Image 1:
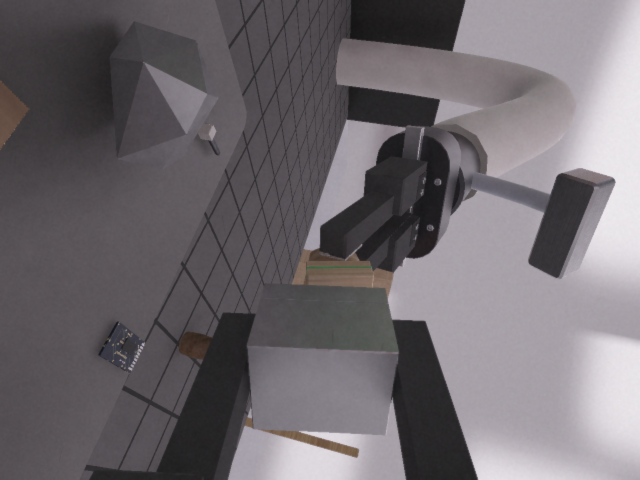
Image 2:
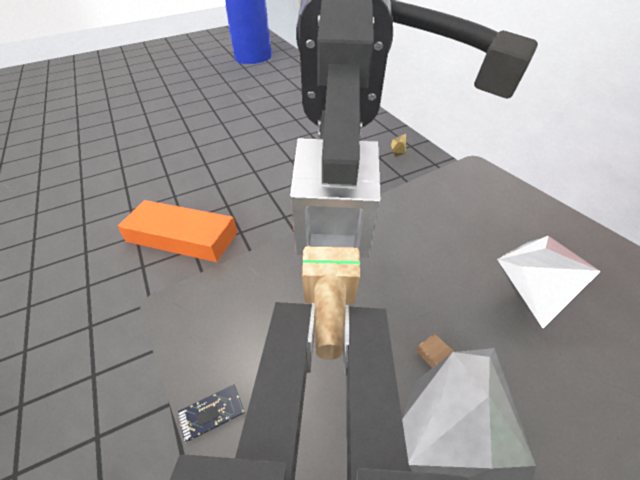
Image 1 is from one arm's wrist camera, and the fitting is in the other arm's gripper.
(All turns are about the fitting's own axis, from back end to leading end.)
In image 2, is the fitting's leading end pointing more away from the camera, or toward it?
Away
